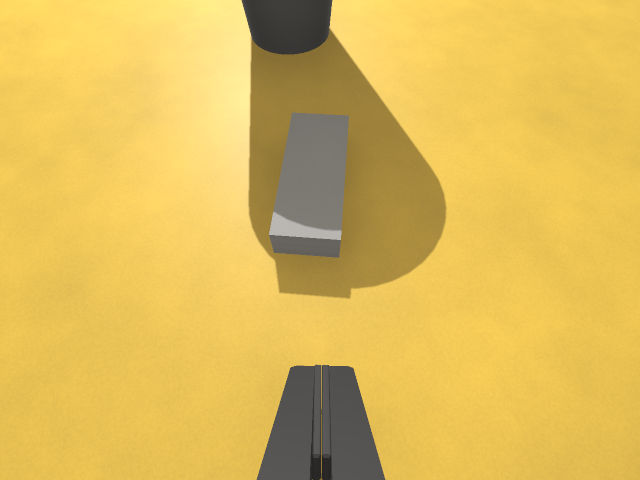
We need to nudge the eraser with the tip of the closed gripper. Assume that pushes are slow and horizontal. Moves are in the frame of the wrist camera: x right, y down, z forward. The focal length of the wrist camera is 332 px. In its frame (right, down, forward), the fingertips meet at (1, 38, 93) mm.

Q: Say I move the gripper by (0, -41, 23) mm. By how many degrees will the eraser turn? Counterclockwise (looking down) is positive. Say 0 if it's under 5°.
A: 0

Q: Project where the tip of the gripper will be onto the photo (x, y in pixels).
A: (322, 229)
